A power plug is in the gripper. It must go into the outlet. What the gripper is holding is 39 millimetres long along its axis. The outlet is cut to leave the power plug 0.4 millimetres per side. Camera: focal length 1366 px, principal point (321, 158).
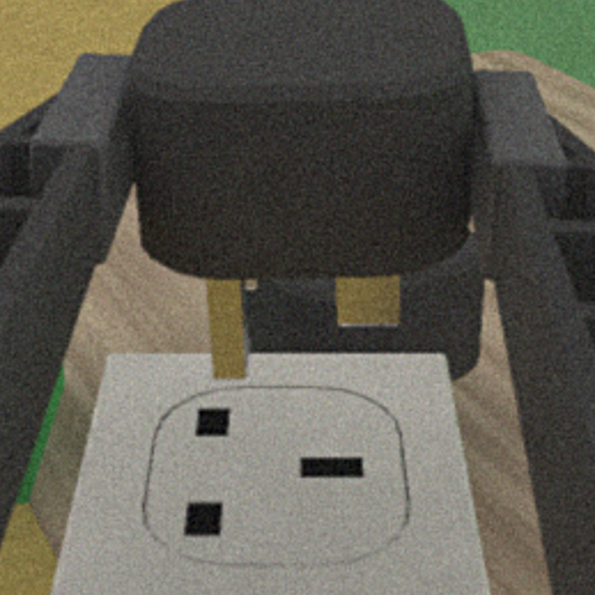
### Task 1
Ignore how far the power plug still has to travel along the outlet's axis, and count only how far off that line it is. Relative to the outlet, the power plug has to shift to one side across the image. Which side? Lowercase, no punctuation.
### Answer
left
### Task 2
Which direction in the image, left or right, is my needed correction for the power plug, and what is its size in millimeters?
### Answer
Left, 4.4 mm
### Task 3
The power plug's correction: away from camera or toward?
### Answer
Away from the camera.
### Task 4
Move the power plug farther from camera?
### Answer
Yes
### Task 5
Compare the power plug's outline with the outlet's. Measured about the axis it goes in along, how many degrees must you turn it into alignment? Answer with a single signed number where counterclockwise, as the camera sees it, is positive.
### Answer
+2 degrees
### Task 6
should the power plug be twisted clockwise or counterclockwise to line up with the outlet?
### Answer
counterclockwise
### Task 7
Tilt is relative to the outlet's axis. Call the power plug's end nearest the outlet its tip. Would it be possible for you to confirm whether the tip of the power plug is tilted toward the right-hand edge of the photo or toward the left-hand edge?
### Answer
It is tilted toward the right-hand edge.
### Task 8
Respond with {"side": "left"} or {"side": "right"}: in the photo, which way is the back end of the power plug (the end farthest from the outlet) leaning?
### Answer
{"side": "left"}
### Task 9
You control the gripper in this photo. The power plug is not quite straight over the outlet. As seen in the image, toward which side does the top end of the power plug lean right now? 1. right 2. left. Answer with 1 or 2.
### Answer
2
